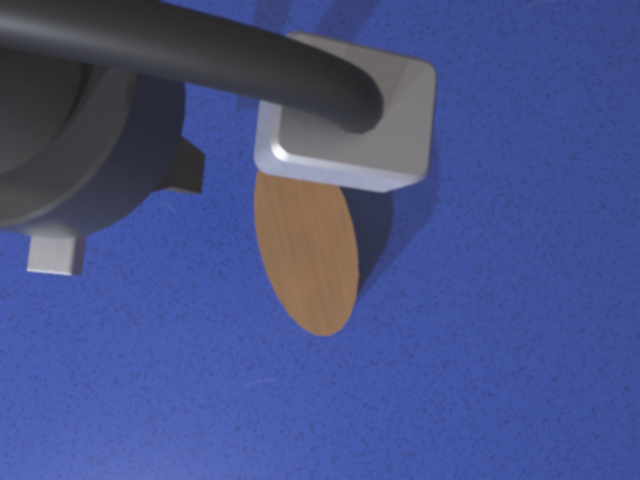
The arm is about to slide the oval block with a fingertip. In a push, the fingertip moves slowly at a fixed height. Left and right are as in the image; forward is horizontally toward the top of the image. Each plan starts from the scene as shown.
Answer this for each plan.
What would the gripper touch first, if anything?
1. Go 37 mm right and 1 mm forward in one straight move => Nothing
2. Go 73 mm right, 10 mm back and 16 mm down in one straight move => The oval block
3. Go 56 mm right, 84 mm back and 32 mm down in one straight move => The oval block
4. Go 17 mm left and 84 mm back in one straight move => Nothing
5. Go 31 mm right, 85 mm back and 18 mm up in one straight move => Nothing
